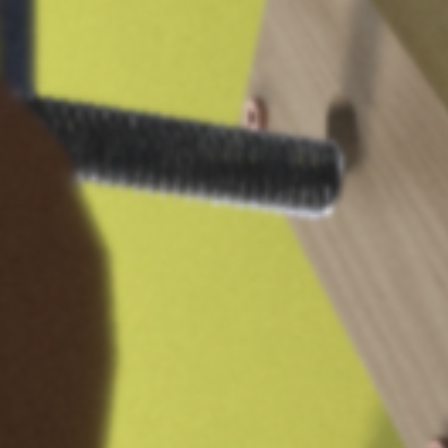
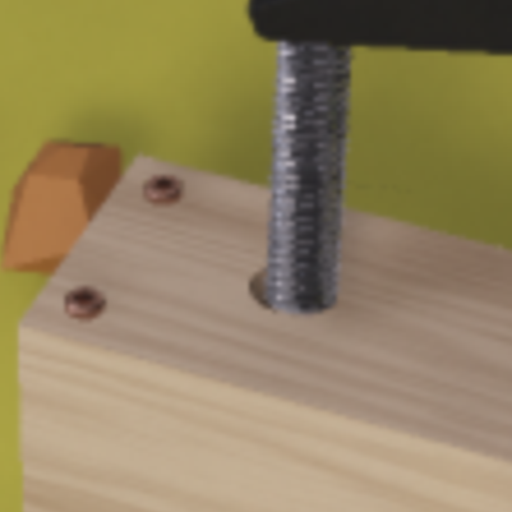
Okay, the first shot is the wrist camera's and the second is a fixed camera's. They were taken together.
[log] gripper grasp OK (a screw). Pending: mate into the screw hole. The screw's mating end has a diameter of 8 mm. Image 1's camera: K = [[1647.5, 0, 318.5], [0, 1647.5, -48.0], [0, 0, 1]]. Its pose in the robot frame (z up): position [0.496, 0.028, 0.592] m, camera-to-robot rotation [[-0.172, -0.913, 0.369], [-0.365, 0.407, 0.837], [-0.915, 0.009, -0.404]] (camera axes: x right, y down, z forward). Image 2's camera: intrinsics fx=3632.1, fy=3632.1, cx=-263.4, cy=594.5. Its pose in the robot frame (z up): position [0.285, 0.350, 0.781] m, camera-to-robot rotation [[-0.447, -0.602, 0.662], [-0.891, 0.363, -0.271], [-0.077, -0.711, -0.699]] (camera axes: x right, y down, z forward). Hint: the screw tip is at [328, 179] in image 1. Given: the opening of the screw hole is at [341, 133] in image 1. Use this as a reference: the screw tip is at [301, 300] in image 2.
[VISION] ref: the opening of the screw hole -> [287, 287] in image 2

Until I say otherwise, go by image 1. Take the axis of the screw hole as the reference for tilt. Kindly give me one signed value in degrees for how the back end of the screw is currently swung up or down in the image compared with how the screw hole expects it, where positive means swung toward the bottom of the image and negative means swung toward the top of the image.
-11.1°
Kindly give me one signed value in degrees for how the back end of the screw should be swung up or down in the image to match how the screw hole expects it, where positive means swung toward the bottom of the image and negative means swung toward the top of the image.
+11.1°
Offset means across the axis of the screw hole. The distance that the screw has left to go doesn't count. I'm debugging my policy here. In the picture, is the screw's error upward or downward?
Downward
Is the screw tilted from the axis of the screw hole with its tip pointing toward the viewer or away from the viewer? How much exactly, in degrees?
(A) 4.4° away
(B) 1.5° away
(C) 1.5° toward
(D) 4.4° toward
A
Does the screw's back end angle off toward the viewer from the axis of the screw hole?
yes
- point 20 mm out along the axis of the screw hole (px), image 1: [155, 144]
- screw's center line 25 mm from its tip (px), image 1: [98, 144]
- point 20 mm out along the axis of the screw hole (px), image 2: [292, 142]
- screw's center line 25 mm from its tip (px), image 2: [312, 88]
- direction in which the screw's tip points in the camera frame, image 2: [0.04, 0.84, 0.54]
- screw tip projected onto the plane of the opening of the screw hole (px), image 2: [300, 313]
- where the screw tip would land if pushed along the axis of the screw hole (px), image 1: [345, 177]
